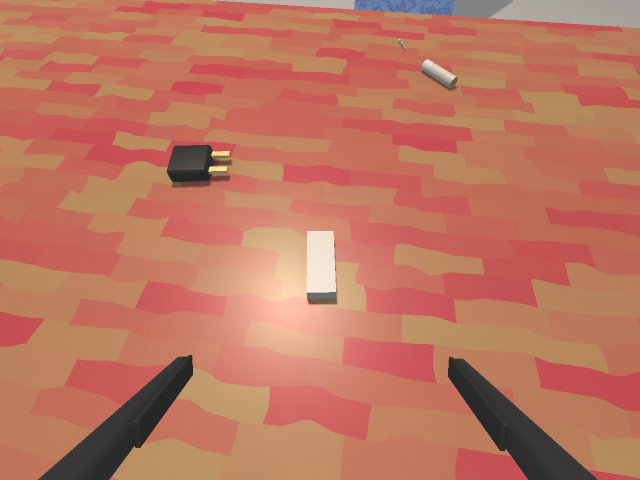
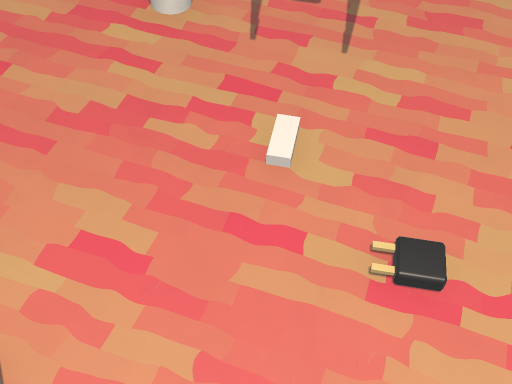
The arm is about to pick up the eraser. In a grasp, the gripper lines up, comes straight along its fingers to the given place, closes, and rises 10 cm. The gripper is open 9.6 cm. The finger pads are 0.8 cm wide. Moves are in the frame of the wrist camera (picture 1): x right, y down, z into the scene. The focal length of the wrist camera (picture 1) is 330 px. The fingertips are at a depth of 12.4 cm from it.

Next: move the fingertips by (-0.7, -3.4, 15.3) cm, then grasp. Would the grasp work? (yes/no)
yes
